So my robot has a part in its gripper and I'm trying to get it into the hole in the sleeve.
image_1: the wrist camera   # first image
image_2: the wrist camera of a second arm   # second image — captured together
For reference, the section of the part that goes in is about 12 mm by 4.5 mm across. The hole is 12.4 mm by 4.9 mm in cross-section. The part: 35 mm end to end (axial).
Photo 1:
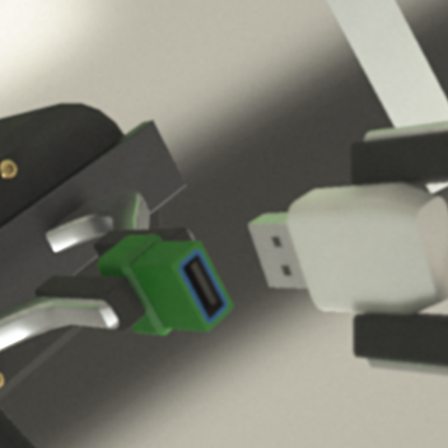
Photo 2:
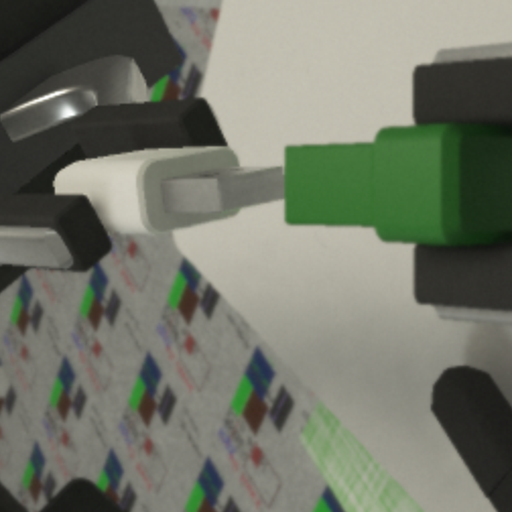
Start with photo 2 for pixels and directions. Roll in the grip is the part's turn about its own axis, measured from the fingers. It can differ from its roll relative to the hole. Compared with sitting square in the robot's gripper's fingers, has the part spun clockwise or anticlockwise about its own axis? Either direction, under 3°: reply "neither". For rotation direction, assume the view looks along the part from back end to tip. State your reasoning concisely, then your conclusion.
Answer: Across its tip, its midline runs from [251, 171] to [255, 205]
Square in the fingers, that would run from [246, 174] to [260, 203]
So it's rolled about 25° anticlockwise
Answer: anticlockwise

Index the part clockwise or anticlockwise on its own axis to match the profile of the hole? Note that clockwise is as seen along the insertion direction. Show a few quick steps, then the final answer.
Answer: Across its tip, its midline runs from [251, 171] to [255, 205]
Matched to the hole, that would run from [253, 171] to [253, 206]
So it's rolled about 9° clockwise
Answer: anticlockwise

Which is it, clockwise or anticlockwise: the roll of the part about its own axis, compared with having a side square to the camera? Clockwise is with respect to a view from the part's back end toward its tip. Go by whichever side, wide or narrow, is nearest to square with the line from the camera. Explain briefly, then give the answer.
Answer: Across its tip, its midline runs from [251, 171] to [255, 205]
Square to the camera, that would run from [253, 171] to [253, 206]
So it's rolled about 9° clockwise
Answer: clockwise

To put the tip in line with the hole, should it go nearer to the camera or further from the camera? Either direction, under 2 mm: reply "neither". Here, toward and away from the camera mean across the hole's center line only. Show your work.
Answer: Photo 2: tip at [253, 189], hole at [335, 184]
Photo 1: tip at [266, 250], hole at [203, 286]
Let g be the gap along the axis, d the offset away from photo 2's camera, and s the offset downward in photo 2
s ≈ 0.5 mm
In photo 2 it looks 10.7 mm out along the axis: 0.73 g - 0.69 d = 10.7
In photo 1 it looks -6.5 mm across the axis (down is positive): -0.8 d + 0.6 s = -6.5
Solving: g = 22.7 mm, d = 8.5 mm
Answer: nearer
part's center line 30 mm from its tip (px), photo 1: [409, 249]
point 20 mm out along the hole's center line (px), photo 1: [276, 289]
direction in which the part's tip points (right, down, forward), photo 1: [-0.68, 0.01, 0.74]
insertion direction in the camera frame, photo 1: [-0.68, 0.01, 0.74]
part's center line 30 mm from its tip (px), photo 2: [116, 189]
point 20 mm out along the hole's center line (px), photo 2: [218, 185]
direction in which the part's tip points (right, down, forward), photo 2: [0.67, -0.01, -0.75]
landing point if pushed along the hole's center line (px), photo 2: [385, 188]
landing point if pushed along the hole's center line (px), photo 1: [182, 251]
